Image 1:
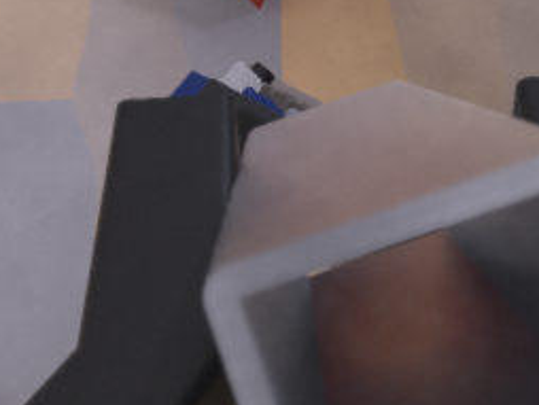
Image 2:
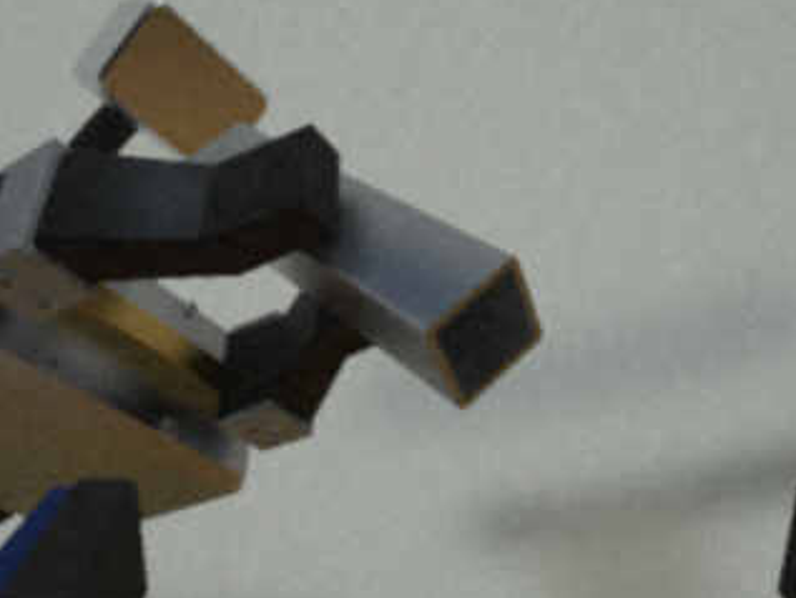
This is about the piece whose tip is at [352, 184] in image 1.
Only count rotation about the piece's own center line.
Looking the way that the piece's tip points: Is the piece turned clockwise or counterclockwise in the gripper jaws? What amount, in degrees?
Counterclockwise, 16°
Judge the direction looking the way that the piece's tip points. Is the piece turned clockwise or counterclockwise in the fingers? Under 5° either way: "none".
Counterclockwise
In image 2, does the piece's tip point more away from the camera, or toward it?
Toward
